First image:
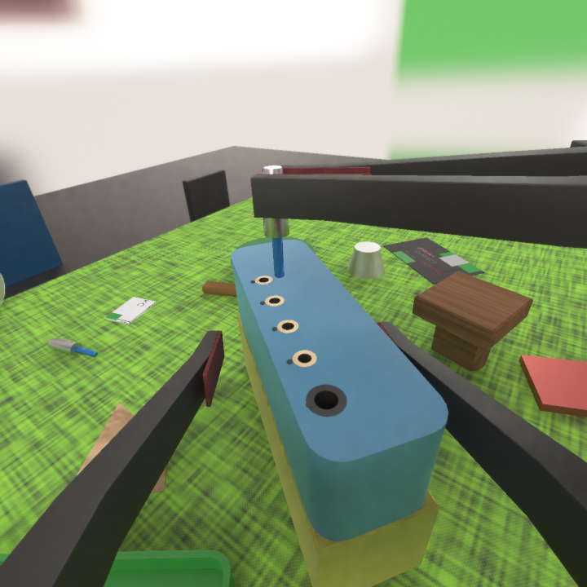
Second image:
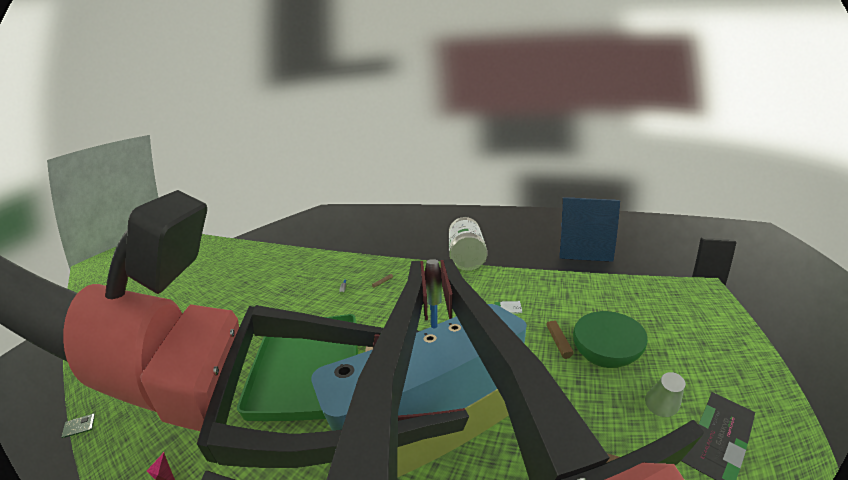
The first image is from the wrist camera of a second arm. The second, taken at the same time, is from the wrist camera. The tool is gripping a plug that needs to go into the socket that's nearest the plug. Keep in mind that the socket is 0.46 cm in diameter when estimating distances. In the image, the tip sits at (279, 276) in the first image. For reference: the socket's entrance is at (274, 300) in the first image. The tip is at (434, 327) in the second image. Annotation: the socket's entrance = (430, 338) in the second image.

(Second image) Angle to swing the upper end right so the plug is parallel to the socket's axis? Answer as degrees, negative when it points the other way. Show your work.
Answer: Tip at (434, 327)
30 mm back along its center line: (433, 281)
If it were straight, that would be at (430, 281)
The difference has a component of 2.5 px right
At about 1.86 px/mm, that's 2.5 / 1.86 = 1.3 mm
Its upper end leans asin(1.3 / 30) = 2° that way, so its tip points left
Answer: -2
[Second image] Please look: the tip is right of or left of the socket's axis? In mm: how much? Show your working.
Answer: Tip at (434, 327), socket at (430, 338)
Gap along the axis ≈ 9.8 mm
Pushed straight in, it lands at (435, 339)
Its miss has a component of 5.1 px right
Scale that way ≈ 1.66 px/mm
Offset = 5.1 / 1.66 = 3.1 mm
Answer: 3.1 mm right
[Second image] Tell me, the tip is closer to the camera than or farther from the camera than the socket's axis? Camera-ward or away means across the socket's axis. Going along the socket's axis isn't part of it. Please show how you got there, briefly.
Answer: The second image: tip at (434, 327), socket at (430, 338)
The first image: tip at (279, 276), socket at (274, 300)
Let g be the gap along the axis, d the offset away from the second image's camera, and s the offset to the right in the second image
s ≈ 3.1 mm
In the second image it looks 6.5 mm out along the axis: 0.79 g + 0.61 d - 0.01 s = 6.5
In the first image it looks 2.8 mm across the axis (right is positive): -0.96 d + 0.27 s = 2.8
Solving: g = 9.8 mm, d = -2.0 mm
Answer: closer
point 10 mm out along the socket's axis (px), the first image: (272, 279)
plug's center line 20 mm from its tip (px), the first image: (276, 228)
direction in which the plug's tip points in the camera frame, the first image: [0.04, 0.87, 0.49]
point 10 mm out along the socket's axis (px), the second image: (428, 325)
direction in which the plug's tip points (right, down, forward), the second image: [0.03, 0.95, 0.30]
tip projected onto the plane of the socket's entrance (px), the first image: (281, 297)
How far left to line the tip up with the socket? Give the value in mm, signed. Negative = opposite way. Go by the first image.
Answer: 2.7
